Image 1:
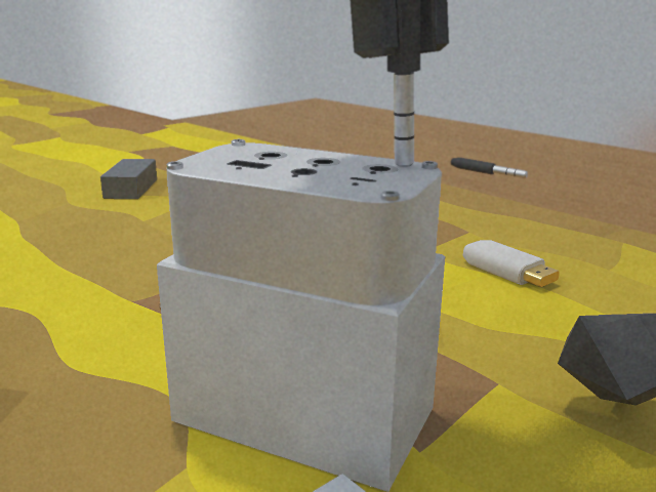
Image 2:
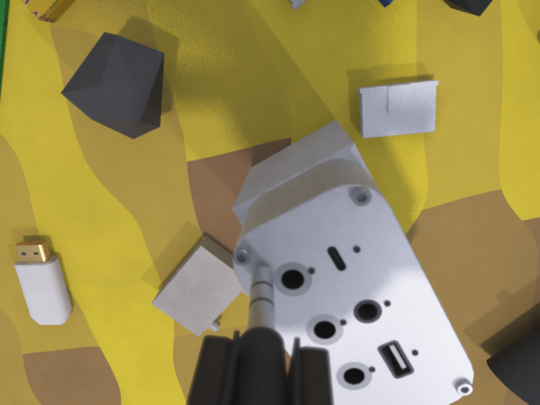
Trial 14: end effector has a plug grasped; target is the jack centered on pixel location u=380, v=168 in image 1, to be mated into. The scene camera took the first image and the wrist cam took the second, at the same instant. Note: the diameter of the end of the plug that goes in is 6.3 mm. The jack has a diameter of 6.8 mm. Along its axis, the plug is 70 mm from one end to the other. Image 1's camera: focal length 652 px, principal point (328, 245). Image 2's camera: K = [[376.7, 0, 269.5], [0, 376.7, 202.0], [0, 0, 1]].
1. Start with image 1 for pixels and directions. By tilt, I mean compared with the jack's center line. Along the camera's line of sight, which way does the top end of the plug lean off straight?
Toward the camera
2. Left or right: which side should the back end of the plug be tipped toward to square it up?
Right
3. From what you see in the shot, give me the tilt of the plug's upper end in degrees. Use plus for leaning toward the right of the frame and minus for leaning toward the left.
-3°
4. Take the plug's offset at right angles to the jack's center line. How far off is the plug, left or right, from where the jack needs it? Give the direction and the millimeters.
7.7 mm right
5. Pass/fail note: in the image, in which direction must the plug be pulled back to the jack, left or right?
Left
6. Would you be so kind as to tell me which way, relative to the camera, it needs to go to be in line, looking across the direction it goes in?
Toward the camera
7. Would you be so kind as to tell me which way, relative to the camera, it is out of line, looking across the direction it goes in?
Away from the camera
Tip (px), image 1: (404, 165)
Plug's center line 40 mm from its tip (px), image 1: (403, 35)
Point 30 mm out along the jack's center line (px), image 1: (383, 71)
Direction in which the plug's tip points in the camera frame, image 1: [0.05, 0.91, 0.40]
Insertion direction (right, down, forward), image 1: [-0.01, 0.93, 0.37]
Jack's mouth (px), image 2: (292, 279)
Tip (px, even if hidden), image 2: (262, 274)
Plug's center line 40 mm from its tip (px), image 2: (260, 382)
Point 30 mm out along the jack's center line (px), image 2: (291, 352)
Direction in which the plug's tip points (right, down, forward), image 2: [-0.01, -0.33, 0.94]
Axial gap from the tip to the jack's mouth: 0.3 mm
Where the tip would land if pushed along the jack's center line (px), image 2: (262, 273)
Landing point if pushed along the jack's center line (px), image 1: (404, 166)
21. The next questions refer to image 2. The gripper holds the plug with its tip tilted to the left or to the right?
The tip is tilted to the left.
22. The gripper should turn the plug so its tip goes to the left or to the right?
So the tip goes to the right.
